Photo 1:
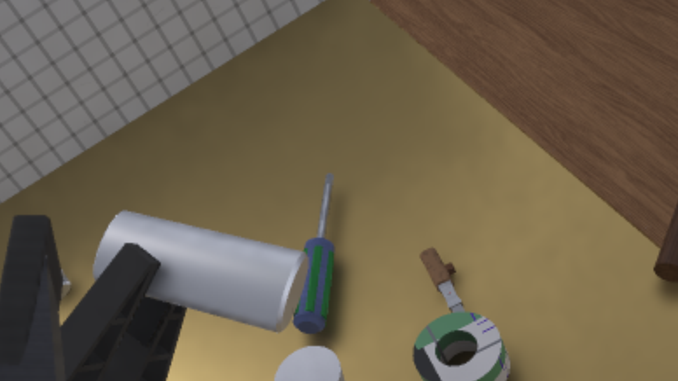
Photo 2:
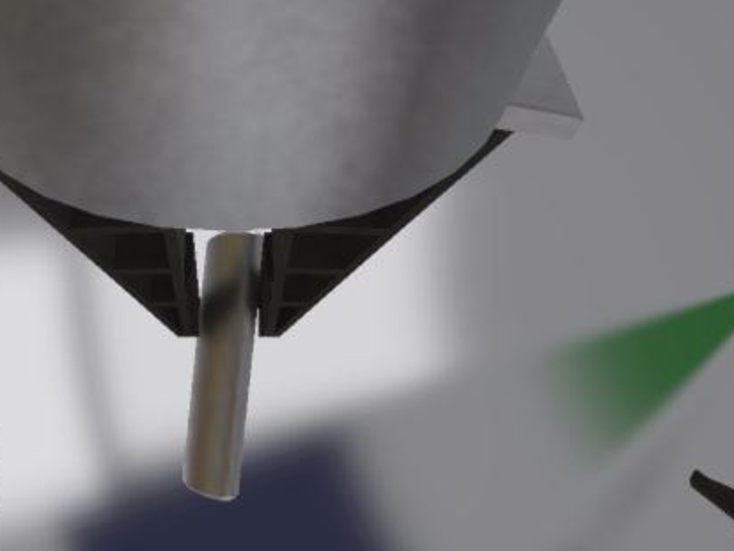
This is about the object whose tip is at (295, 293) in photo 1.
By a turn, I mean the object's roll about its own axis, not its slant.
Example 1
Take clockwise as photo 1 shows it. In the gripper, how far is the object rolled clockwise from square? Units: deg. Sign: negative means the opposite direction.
23.3

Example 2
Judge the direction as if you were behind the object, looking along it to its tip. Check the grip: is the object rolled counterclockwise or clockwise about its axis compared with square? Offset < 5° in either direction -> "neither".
Counterclockwise

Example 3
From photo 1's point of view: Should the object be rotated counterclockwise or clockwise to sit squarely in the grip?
Counterclockwise

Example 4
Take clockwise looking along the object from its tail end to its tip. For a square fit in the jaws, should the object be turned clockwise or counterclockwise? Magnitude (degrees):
Clockwise, 23.3°
